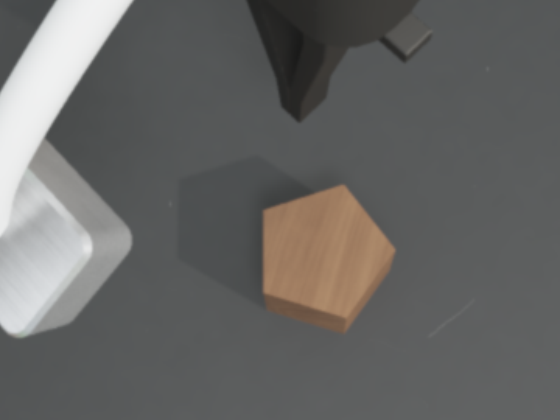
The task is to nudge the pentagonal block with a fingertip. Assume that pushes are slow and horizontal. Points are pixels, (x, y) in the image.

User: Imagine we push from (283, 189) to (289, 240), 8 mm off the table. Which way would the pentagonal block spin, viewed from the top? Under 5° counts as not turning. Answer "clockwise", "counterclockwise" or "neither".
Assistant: counterclockwise

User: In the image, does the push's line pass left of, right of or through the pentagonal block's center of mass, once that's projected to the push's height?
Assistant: Left of it

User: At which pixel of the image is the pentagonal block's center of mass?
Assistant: (322, 261)

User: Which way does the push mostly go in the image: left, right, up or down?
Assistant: down
